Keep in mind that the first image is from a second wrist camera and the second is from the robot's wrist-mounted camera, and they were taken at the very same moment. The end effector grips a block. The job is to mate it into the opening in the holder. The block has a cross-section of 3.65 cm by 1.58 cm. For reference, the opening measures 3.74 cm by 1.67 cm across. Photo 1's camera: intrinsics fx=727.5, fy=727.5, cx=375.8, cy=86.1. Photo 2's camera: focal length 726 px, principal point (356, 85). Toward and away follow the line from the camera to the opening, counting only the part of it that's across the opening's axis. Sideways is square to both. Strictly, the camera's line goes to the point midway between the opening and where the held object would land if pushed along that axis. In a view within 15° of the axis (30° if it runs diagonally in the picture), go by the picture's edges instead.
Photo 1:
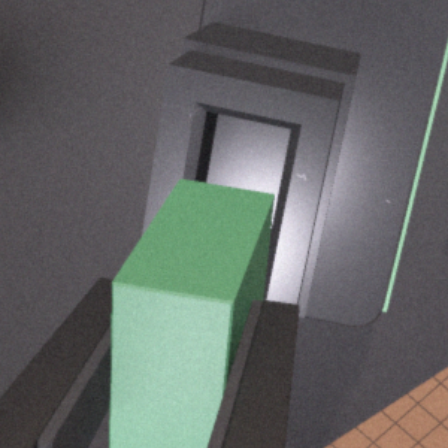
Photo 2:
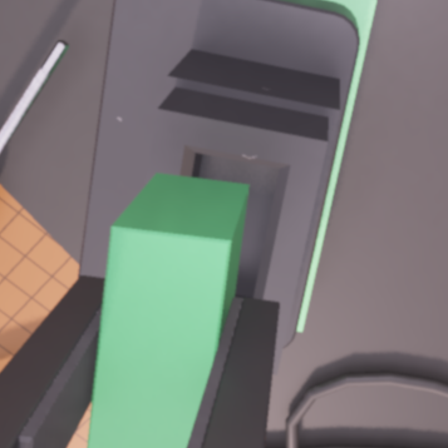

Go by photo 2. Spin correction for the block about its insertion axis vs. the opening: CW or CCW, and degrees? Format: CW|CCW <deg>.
CW 3
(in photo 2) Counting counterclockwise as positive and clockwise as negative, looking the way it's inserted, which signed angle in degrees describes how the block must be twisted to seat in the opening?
-3°
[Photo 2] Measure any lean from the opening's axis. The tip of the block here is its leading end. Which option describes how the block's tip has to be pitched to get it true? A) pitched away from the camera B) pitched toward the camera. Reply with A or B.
B
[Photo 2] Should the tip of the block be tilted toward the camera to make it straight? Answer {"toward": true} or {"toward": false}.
{"toward": true}
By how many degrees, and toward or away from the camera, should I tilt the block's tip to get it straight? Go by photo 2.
8 degrees, toward the camera.
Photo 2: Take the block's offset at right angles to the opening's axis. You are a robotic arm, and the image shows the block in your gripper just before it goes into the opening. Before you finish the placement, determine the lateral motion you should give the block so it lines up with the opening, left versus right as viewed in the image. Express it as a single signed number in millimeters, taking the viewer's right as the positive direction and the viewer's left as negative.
+3.4 mm
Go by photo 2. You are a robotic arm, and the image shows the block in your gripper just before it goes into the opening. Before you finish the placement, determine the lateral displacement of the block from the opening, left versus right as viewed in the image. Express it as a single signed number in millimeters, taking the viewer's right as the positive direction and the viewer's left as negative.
-3.4 mm
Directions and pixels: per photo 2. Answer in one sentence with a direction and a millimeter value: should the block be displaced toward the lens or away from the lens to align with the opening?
It should be displaced 3.3 mm away from the lens.
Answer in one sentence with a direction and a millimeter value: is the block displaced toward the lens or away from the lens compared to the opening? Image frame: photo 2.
It is displaced 3.3 mm toward the lens.
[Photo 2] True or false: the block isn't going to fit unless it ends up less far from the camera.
False
